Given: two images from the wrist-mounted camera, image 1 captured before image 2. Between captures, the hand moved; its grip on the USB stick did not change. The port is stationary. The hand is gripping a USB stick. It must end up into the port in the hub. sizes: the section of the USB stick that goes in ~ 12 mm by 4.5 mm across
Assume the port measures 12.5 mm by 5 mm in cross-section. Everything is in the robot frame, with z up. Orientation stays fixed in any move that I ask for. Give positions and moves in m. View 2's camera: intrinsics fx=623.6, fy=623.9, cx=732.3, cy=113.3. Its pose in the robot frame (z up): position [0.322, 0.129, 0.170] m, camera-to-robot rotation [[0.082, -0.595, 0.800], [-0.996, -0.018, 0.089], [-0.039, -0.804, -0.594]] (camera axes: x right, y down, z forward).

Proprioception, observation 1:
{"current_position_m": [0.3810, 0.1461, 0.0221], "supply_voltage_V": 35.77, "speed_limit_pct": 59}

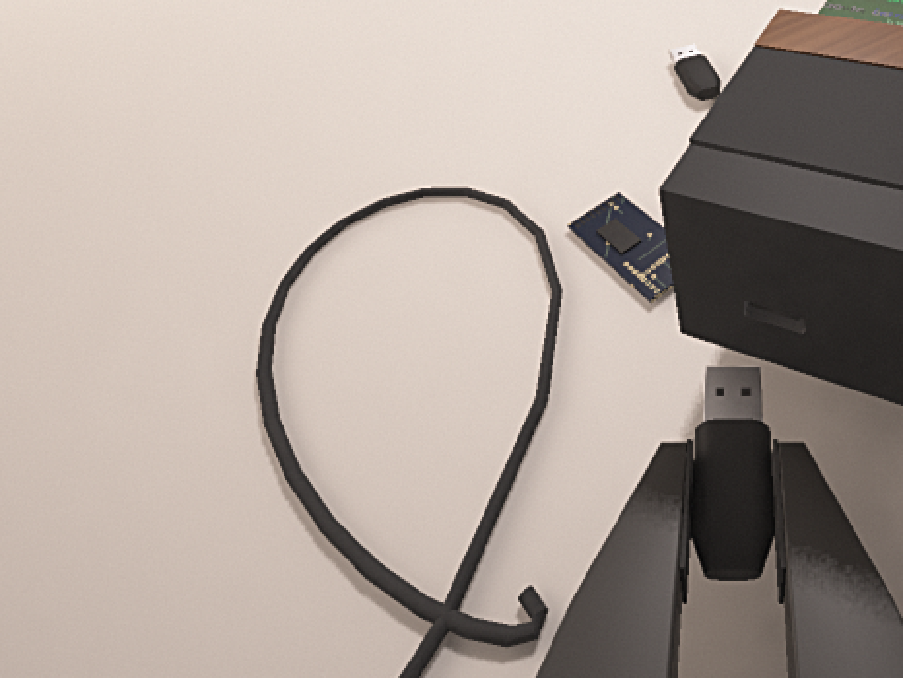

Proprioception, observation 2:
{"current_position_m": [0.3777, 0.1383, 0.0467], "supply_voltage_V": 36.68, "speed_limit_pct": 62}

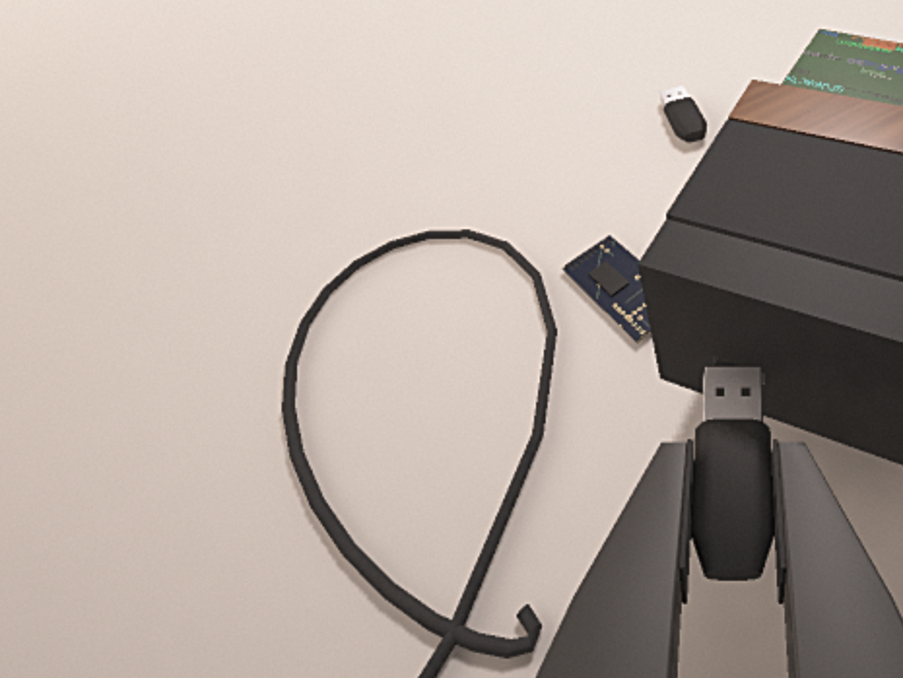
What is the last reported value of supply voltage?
36.68 V

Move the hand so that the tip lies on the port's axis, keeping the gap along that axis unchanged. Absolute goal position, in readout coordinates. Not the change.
[0.3777, 0.1382, 0.0423]
